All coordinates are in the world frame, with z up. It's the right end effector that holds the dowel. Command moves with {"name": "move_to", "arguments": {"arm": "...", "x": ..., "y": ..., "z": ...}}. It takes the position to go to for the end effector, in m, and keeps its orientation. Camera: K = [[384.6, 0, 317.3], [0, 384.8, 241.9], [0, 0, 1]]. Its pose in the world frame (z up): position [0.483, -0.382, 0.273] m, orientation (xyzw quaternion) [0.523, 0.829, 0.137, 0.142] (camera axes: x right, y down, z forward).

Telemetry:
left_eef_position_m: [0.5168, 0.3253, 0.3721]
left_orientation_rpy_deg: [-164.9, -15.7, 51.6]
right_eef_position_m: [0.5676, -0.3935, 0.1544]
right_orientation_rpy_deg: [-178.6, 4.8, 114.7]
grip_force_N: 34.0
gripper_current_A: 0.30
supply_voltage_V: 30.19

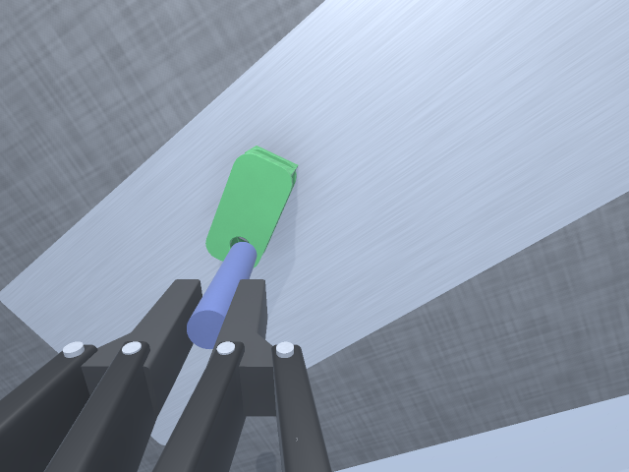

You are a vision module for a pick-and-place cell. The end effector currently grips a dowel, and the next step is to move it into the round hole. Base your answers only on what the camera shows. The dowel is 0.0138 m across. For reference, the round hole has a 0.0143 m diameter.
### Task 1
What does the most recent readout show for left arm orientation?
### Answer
[-164.9, -15.7, 51.6]
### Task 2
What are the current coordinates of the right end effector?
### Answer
[0.5676, -0.3935, 0.1544]
